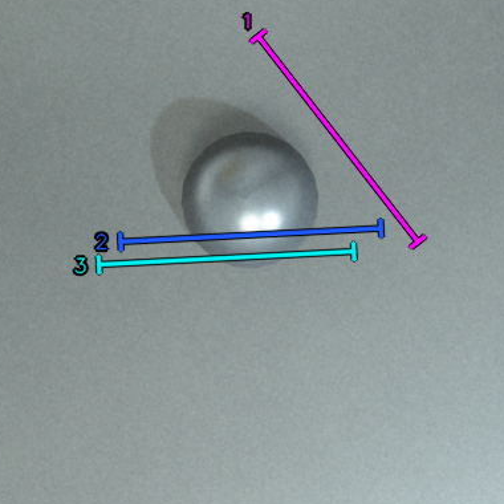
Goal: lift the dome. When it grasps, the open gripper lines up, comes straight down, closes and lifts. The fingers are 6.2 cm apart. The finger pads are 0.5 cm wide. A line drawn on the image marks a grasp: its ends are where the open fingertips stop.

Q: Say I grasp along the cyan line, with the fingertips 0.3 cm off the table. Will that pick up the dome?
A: No
